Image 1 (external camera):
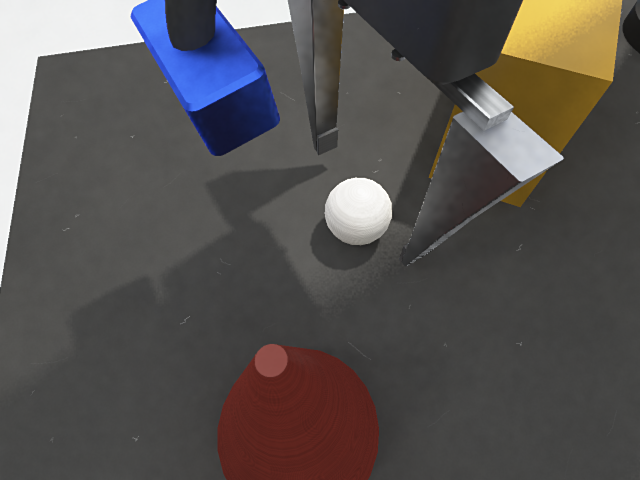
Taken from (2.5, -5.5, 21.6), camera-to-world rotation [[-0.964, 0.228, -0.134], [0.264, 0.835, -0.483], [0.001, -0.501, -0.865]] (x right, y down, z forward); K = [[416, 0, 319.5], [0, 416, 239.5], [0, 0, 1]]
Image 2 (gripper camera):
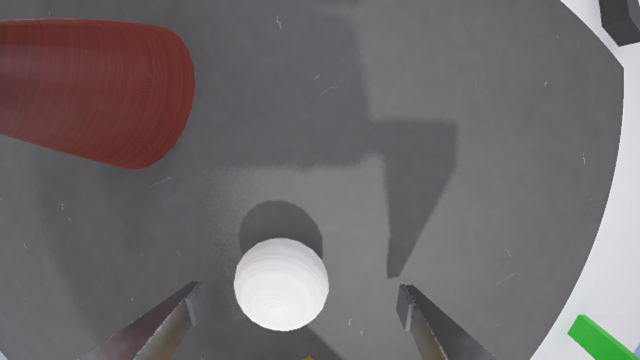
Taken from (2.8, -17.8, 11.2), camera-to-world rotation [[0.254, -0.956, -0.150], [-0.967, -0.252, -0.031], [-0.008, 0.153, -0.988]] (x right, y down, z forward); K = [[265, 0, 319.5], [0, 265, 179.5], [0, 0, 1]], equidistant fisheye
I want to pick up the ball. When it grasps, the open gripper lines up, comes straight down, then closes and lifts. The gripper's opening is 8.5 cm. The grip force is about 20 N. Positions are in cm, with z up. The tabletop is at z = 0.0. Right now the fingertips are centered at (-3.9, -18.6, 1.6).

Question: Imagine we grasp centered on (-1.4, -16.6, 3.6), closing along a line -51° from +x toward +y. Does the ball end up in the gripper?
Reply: No
